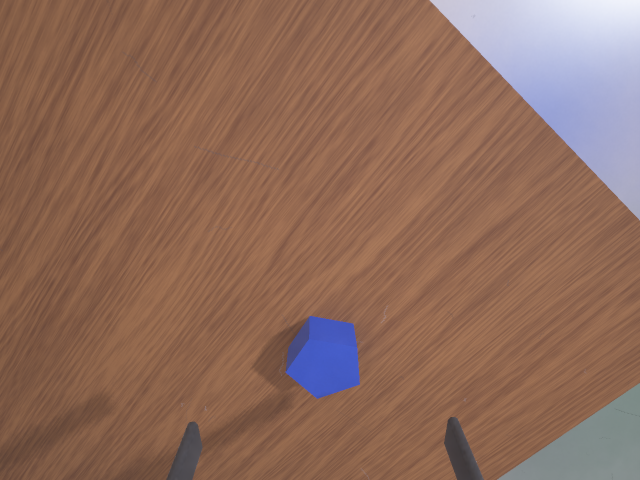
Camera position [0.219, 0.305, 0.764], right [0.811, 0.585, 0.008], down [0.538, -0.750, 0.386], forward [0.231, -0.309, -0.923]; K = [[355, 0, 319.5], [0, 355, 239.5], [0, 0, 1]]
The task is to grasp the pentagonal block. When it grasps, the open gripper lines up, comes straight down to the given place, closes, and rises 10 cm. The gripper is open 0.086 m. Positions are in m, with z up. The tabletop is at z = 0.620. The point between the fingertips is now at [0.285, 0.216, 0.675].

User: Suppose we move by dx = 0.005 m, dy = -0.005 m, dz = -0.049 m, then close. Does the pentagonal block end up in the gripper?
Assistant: Yes

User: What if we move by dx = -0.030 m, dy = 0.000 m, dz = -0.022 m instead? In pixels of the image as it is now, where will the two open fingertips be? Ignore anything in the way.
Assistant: [150, 352] and [370, 348]

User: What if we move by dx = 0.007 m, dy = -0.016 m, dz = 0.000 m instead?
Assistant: [196, 466] and [428, 462]

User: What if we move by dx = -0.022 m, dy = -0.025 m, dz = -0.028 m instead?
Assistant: [148, 388] and [347, 385]
